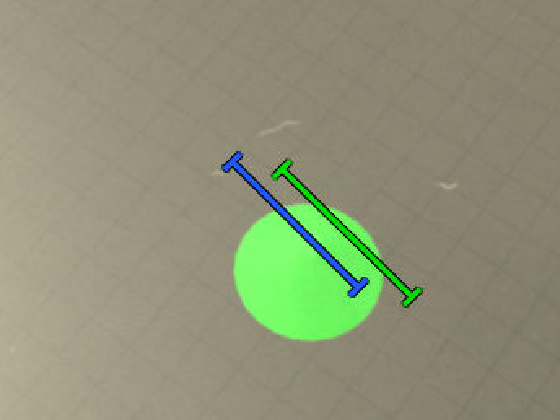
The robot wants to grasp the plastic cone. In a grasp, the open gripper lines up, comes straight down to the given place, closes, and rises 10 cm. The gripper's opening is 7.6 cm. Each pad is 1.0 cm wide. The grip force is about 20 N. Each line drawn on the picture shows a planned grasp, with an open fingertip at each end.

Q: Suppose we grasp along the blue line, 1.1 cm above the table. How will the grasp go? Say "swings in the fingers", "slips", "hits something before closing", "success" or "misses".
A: slips
